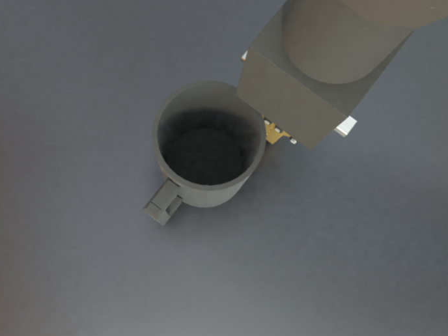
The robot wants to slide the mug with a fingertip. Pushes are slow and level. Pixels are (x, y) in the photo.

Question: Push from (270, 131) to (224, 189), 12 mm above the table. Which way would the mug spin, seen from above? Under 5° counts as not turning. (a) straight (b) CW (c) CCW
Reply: b
